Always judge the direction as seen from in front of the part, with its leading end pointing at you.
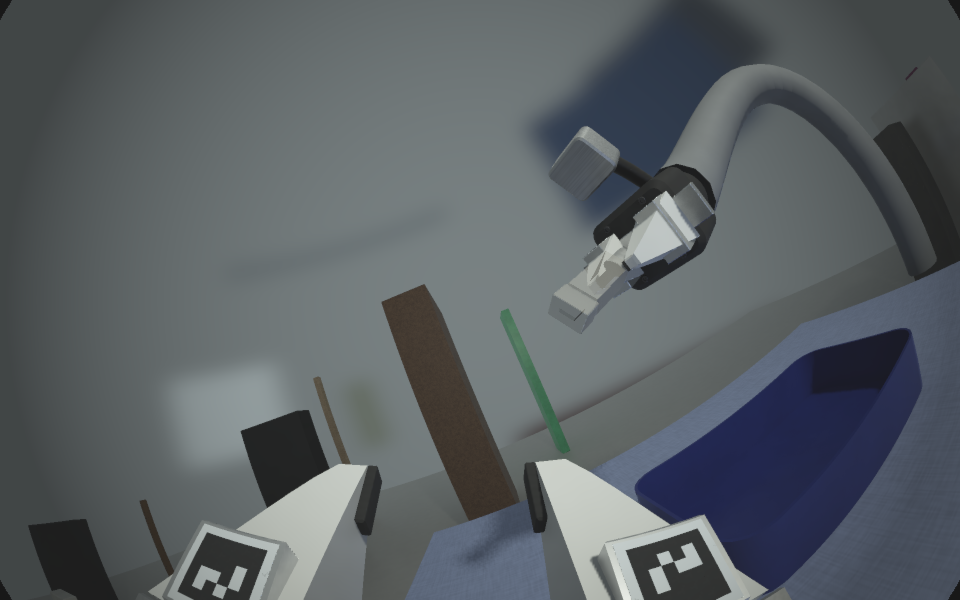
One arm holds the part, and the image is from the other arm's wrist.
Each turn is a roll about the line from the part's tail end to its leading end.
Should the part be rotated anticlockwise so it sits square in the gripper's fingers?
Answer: No
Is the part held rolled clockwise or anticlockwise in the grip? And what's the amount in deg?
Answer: 29° anticlockwise
